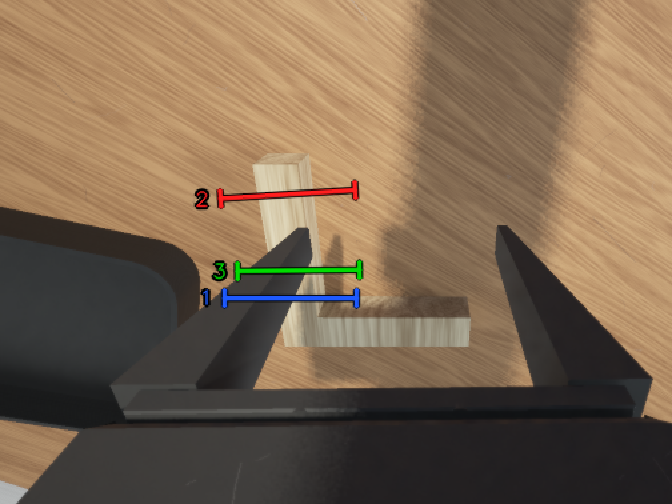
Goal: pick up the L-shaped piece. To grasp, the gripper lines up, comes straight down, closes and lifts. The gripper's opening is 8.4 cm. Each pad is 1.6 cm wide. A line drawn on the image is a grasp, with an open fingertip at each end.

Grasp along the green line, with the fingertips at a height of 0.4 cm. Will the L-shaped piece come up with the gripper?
Yes.
